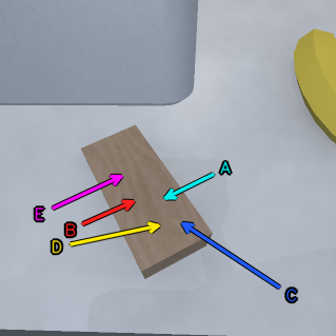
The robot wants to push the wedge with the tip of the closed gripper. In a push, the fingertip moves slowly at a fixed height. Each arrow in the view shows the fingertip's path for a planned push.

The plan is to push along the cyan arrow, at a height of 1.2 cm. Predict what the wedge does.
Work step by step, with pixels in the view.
The push goes from (212, 174) to (166, 197).
In the view, it goes mostly left.
The center of mass is at (148, 207).
The push's line passes through the center of mass.
Pushing left, through the center of mass, slides it with almost no turn.
Answer: It slides along with almost no turn.
